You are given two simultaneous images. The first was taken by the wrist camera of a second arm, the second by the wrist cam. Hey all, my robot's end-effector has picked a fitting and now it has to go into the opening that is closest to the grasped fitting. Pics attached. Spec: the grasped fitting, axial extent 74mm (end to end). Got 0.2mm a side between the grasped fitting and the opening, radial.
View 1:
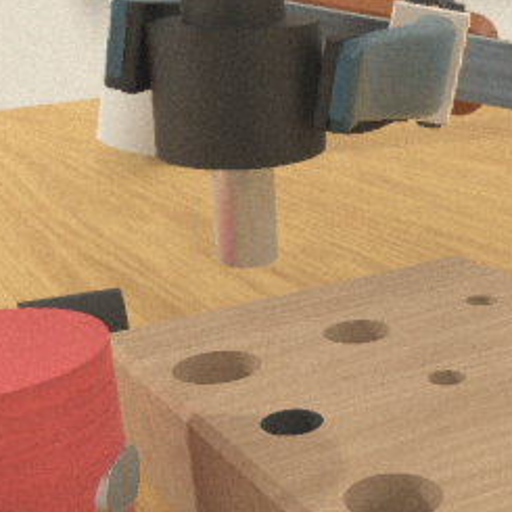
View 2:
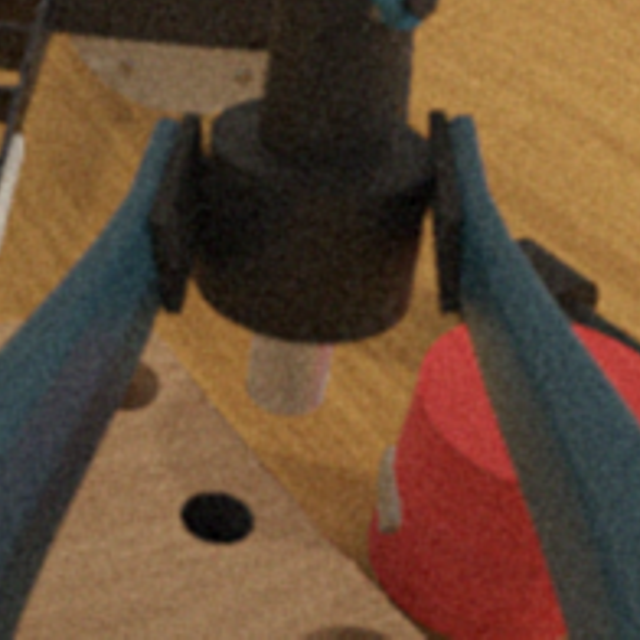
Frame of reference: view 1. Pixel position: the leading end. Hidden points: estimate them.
(247, 258)
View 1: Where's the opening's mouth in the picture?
(291, 422)
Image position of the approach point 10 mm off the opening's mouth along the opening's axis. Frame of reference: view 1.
(287, 370)
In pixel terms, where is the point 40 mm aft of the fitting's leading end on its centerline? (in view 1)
(233, 10)
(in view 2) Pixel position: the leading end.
(284, 392)
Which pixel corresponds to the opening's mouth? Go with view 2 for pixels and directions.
(217, 517)
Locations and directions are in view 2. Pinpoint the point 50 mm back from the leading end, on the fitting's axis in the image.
(338, 51)
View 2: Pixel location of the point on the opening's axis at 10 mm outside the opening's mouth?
(225, 476)
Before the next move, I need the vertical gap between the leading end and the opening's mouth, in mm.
30.1 mm
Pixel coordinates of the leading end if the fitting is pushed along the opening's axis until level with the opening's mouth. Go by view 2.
(253, 528)
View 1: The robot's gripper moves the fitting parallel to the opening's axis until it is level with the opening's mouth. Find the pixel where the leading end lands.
(262, 419)
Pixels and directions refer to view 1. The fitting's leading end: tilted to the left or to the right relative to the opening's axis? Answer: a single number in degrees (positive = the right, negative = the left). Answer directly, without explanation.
-2
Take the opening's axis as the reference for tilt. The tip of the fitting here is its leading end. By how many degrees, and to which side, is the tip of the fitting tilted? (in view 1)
2° to the left
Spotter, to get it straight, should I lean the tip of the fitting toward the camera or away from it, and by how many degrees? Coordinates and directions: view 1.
Toward the camera, 3°
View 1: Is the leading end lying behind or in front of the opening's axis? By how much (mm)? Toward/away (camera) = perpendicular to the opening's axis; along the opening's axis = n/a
Behind, 2.3 mm
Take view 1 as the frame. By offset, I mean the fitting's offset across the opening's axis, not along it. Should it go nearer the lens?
Yes
